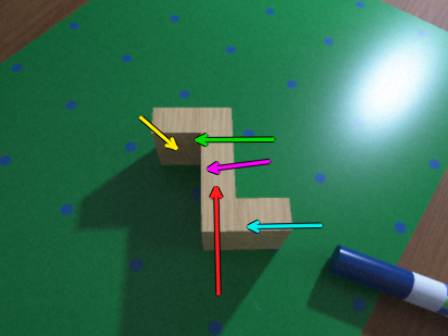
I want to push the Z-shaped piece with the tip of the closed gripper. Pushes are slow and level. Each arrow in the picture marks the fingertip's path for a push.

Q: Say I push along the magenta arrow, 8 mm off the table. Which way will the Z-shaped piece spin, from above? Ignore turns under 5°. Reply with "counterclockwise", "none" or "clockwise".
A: counterclockwise
